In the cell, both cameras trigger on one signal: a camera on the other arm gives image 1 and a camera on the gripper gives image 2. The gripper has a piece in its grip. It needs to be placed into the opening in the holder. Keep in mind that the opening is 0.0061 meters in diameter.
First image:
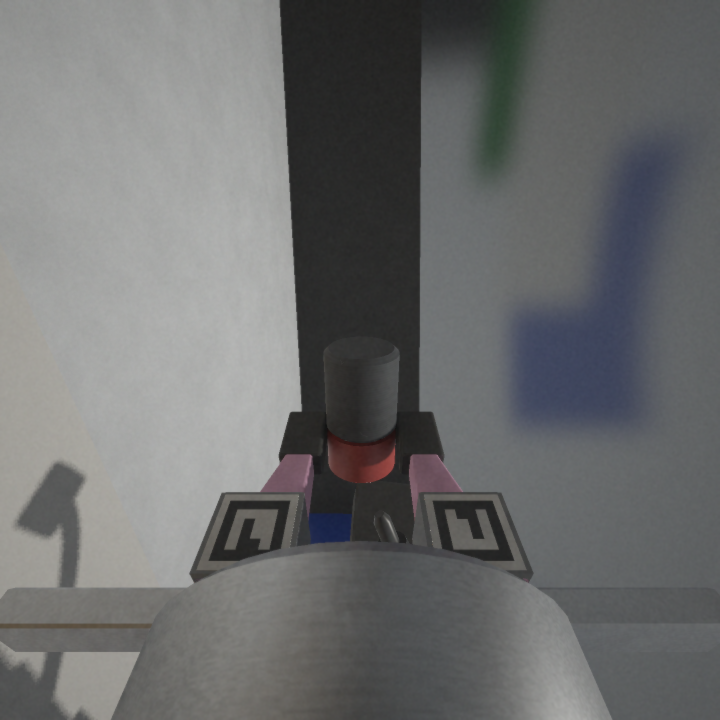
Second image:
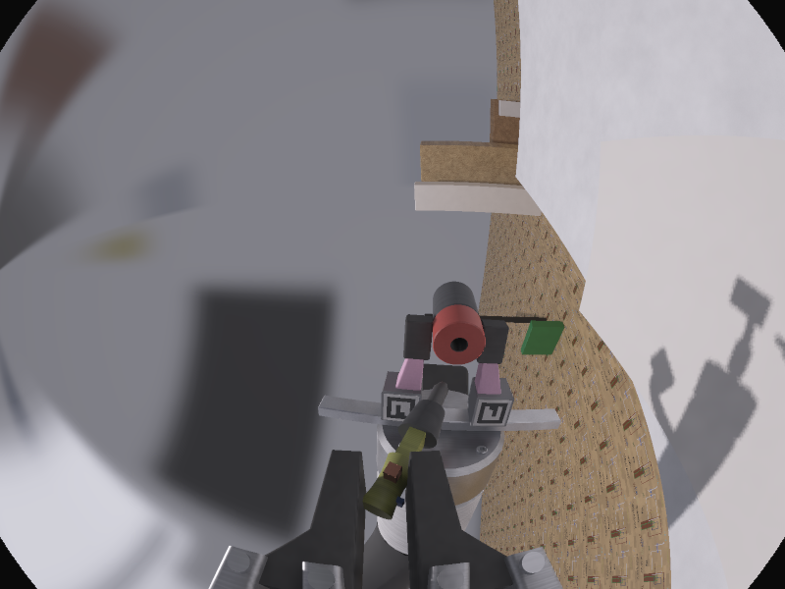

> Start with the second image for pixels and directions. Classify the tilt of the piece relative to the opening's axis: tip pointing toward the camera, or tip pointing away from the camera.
Toward
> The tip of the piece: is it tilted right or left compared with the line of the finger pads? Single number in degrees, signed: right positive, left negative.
27
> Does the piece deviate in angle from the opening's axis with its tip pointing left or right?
Right
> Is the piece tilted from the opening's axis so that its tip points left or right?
Right
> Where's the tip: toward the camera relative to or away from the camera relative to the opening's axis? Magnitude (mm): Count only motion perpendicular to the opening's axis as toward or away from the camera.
Away, 6.6 mm
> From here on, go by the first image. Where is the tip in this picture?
[379, 514]
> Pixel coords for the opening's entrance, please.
[361, 461]
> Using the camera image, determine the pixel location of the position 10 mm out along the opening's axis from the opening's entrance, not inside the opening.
[361, 486]
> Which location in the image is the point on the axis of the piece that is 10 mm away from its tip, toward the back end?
[389, 539]
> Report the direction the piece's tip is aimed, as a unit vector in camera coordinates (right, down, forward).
[-0.33, -0.90, -0.29]
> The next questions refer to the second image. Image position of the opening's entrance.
[459, 344]
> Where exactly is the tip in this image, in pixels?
[443, 384]
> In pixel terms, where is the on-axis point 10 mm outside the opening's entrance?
[461, 362]
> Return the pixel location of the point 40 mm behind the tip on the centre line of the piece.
[390, 484]
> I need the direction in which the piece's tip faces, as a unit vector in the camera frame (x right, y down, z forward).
[0.45, -0.47, 0.76]
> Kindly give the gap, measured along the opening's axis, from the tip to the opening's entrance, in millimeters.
13.3 mm
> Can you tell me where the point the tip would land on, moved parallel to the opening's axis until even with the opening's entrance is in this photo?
[442, 360]
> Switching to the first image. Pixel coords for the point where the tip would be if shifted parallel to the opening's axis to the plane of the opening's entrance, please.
[380, 478]
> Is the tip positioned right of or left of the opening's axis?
Right
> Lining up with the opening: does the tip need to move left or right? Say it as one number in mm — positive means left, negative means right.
5.6
